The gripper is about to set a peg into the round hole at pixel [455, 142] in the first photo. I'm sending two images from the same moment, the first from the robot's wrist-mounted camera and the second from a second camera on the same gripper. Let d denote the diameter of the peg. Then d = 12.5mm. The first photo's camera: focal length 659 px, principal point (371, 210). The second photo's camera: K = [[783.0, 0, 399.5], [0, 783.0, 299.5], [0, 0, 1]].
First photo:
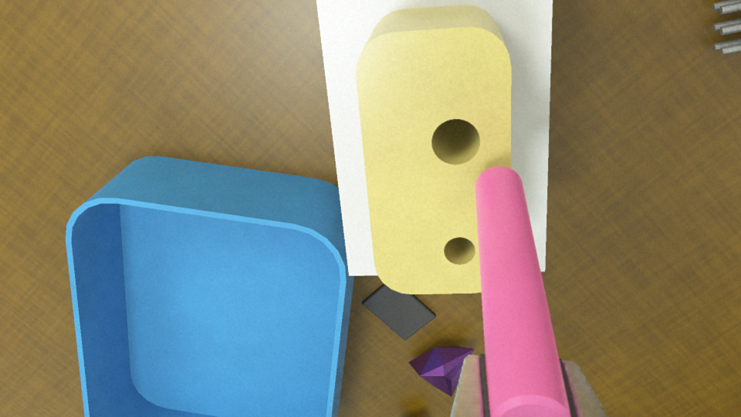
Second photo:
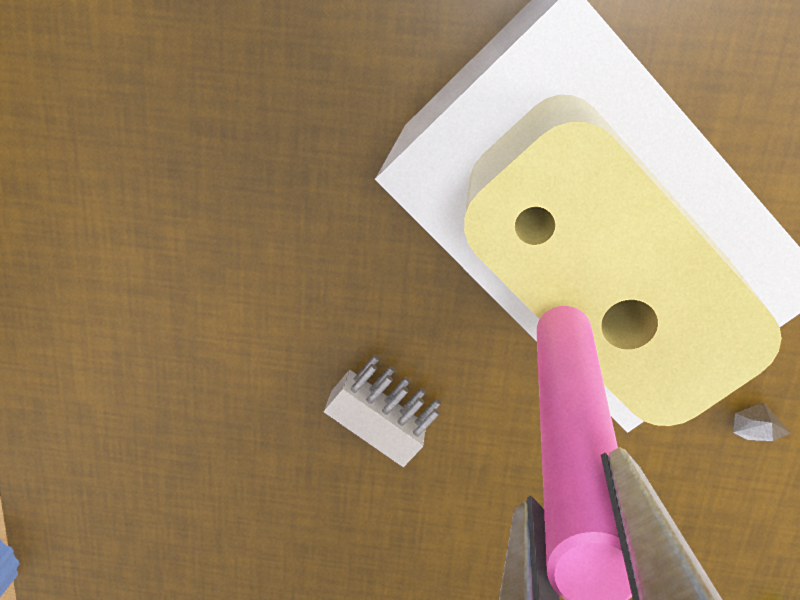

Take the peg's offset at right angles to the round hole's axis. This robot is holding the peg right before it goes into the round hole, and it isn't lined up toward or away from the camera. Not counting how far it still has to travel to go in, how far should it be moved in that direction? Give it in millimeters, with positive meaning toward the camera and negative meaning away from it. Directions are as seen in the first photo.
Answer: +12 mm

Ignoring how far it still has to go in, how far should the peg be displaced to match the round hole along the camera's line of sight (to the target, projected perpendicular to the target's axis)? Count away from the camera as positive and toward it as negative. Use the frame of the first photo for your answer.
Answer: -12 mm

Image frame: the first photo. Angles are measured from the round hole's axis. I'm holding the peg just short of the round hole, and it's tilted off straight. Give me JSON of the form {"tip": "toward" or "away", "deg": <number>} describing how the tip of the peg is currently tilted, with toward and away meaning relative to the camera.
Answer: {"tip": "toward", "deg": 3}
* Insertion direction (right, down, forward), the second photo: [0.11, -0.40, 0.91]
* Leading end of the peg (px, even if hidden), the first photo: (498, 186)
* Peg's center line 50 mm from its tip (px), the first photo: (513, 297)
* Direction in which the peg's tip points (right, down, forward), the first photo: [0.11, -0.48, 0.87]
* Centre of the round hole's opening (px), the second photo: (629, 324)
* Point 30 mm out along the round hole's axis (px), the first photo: (457, 186)
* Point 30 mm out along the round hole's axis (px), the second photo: (652, 388)

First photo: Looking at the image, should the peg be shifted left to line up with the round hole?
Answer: Yes
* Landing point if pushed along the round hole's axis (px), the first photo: (497, 179)
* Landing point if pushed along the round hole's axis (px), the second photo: (562, 320)
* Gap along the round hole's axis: 5 mm
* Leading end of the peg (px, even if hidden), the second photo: (563, 329)

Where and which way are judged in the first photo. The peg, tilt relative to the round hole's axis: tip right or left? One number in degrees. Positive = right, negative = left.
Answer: 1
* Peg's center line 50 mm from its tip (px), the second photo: (578, 441)

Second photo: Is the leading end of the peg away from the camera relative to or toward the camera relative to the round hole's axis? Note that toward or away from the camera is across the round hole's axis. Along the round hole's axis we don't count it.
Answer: Toward

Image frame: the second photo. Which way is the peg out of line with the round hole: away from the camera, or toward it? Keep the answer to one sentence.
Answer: It is out of line toward the camera.
